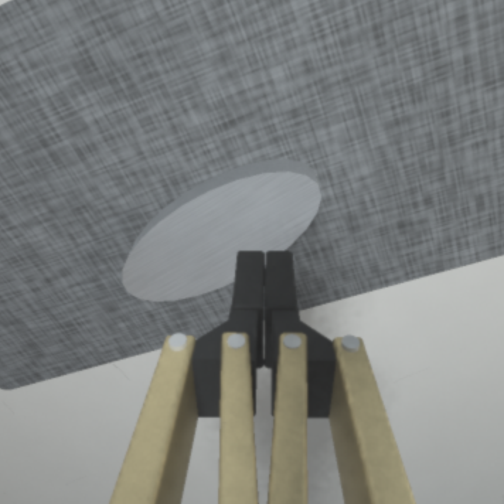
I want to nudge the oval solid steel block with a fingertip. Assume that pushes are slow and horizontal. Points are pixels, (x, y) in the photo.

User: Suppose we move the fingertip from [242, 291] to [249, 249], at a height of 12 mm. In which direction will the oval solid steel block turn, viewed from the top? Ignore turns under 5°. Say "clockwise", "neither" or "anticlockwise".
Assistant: anticlockwise
